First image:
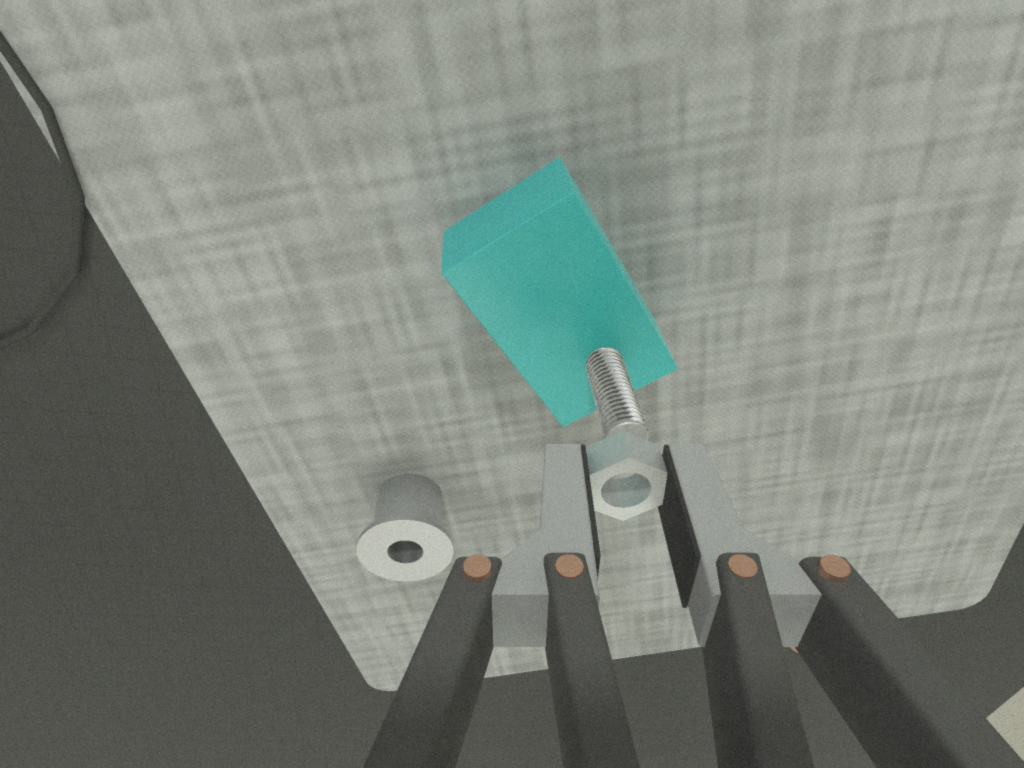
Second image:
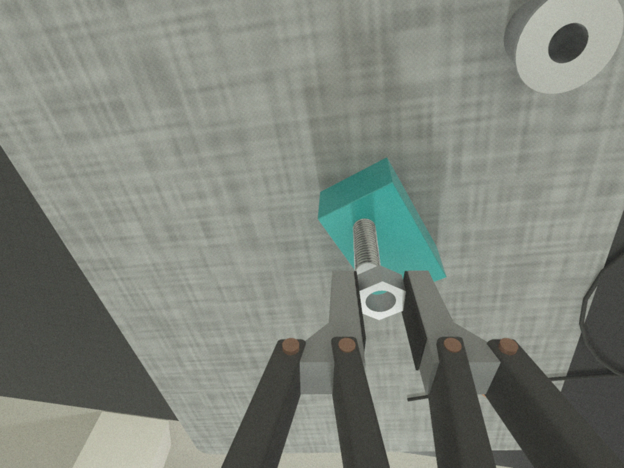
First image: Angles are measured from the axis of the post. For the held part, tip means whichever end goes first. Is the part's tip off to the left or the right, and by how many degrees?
The right, 2°
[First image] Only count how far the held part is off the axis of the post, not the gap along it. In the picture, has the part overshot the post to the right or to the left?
It has overshot to the left.
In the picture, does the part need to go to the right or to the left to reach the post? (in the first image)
It needs to go to the right.
